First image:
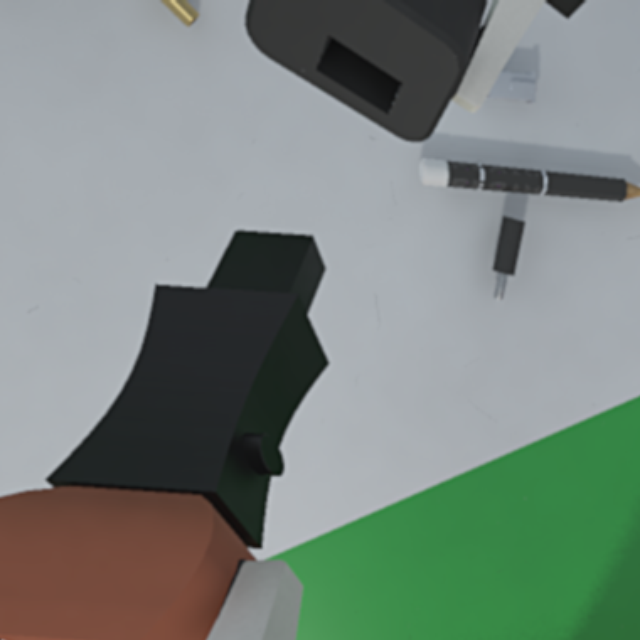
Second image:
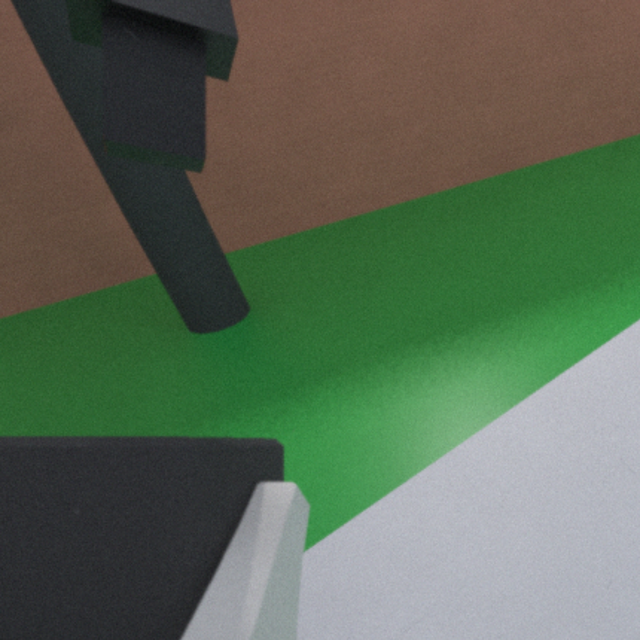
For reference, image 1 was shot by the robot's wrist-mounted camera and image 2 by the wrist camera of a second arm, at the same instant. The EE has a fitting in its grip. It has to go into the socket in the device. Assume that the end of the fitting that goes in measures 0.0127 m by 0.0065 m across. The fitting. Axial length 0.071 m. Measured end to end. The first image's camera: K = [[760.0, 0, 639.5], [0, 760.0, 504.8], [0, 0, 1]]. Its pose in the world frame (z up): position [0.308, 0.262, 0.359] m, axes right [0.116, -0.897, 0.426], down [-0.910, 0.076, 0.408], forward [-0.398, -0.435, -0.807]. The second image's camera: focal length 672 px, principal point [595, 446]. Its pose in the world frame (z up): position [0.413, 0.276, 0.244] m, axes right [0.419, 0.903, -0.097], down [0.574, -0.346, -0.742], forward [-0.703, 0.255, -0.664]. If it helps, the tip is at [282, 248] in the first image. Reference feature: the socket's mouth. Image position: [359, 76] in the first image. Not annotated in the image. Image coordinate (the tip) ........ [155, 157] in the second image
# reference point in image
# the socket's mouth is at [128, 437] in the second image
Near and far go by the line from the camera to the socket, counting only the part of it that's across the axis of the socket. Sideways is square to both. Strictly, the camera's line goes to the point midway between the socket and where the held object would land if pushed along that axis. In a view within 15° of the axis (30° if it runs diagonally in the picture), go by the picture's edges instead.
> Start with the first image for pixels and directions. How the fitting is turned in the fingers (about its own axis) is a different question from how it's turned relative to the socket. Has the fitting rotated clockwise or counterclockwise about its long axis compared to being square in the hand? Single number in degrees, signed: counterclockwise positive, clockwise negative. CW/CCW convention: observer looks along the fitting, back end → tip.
-4
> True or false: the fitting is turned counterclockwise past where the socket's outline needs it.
True
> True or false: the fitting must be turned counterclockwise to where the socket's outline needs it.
False
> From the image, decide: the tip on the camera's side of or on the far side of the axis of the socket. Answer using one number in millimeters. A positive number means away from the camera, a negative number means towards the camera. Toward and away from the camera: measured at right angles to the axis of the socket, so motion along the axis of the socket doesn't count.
6.0
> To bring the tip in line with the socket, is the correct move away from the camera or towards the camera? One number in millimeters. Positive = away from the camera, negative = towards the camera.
-6.0
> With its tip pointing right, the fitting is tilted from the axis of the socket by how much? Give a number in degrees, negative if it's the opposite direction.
0
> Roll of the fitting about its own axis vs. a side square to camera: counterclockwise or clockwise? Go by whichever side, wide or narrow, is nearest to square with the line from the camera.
counterclockwise
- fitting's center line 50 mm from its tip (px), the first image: [165, 506]
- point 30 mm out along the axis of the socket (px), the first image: [314, 176]
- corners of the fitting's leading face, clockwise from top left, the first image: [238, 229], [313, 235], [325, 265], [253, 260]
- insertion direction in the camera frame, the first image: [0.06, -0.85, 0.52]
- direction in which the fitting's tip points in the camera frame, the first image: [0.06, -0.85, 0.53]
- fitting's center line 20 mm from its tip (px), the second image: [155, 23]
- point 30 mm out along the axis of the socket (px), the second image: [128, 225]
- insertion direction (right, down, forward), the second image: [0.00, 1.00, 0.00]
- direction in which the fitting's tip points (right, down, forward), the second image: [0.00, 1.00, 0.01]
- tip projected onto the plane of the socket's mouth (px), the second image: [156, 438]
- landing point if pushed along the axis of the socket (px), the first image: [349, 100]
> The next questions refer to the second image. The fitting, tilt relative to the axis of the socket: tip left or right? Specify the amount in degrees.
0°
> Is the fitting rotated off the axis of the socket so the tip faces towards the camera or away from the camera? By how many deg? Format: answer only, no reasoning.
0°
